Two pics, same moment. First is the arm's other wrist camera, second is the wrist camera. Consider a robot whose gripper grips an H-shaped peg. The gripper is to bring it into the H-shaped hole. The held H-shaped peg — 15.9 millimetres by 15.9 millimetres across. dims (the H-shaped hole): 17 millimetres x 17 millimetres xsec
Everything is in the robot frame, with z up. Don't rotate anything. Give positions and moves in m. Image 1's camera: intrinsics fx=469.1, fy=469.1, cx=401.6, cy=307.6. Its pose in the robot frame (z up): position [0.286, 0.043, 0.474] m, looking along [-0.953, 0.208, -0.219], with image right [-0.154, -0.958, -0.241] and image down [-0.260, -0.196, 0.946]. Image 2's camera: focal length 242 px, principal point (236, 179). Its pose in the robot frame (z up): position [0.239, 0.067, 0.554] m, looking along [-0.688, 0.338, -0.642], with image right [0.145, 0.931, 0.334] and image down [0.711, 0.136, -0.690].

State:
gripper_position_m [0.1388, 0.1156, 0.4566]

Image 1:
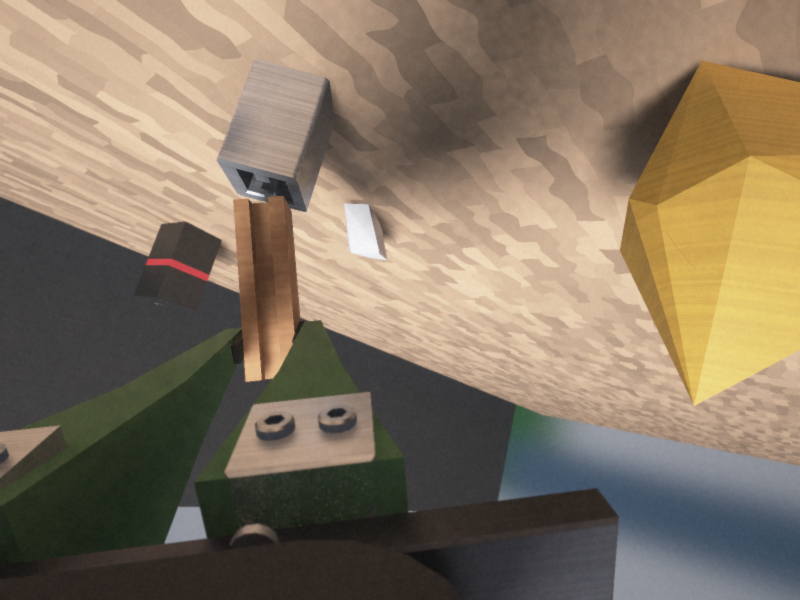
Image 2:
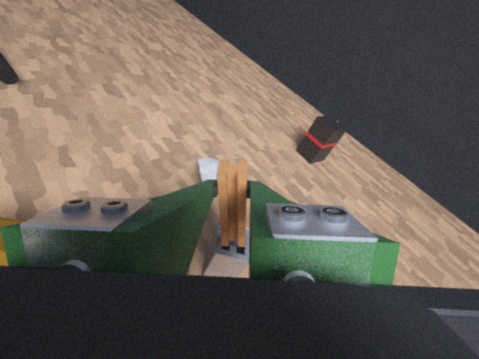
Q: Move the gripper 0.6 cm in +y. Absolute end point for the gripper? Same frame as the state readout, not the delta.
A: [0.1388, 0.1216, 0.4566]
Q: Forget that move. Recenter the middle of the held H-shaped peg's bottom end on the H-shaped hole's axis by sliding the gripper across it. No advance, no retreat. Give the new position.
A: [0.1372, 0.1185, 0.4566]
